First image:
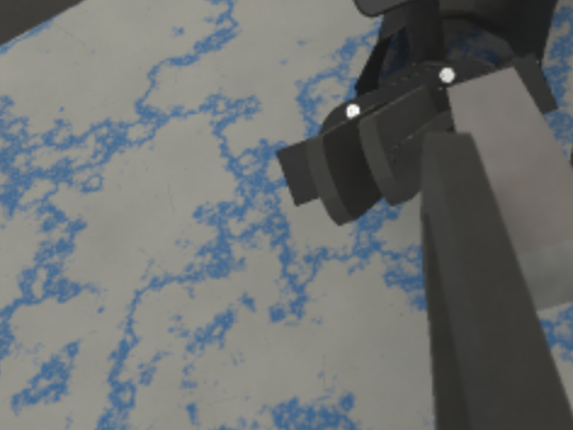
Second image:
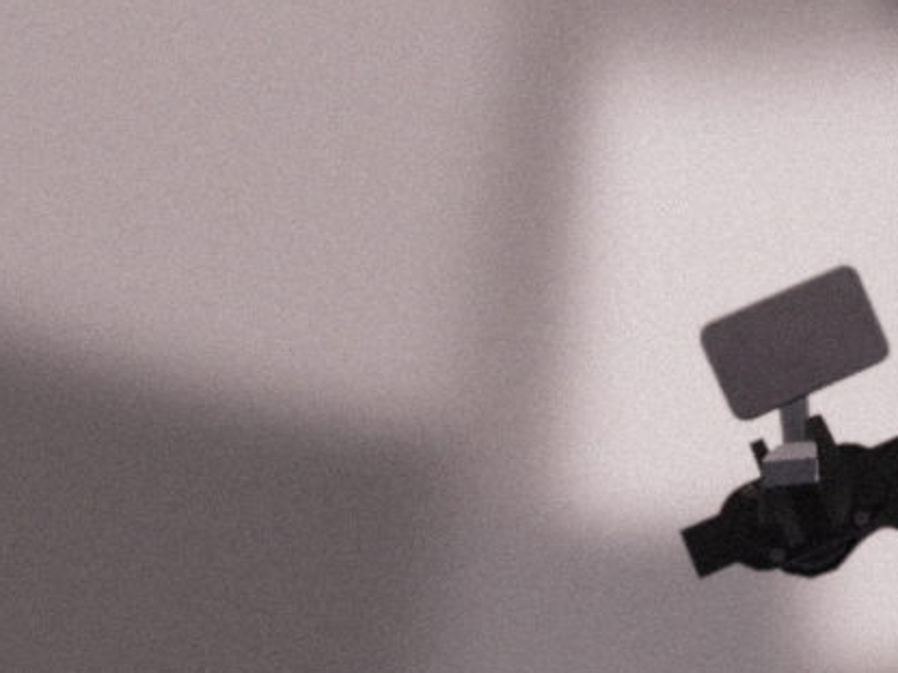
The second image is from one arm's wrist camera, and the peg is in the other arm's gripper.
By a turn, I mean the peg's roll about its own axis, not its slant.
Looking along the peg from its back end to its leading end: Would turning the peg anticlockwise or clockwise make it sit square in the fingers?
clockwise

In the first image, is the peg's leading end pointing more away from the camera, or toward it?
away

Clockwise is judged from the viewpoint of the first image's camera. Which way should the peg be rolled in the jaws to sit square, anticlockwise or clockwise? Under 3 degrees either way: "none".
clockwise
